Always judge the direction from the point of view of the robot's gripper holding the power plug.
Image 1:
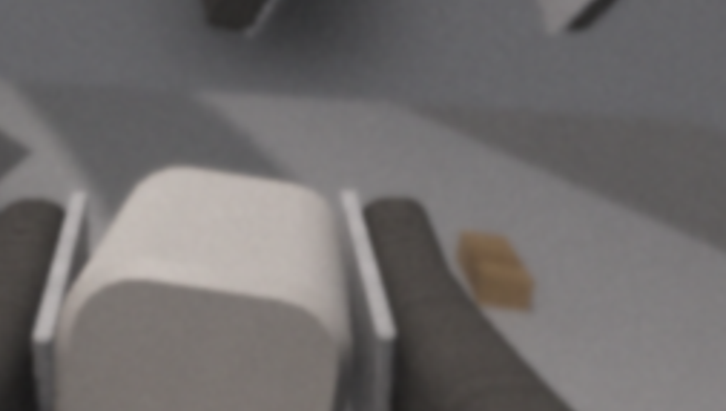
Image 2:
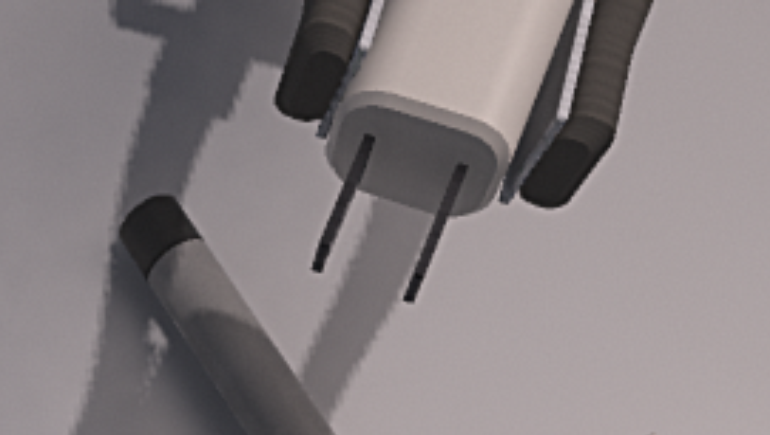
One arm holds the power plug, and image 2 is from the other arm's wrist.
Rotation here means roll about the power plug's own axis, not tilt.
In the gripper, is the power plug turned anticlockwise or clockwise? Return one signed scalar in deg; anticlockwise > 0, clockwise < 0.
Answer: -8

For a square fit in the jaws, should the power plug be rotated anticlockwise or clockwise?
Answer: anticlockwise

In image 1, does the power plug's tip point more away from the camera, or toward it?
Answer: away

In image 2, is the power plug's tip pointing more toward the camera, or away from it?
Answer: toward
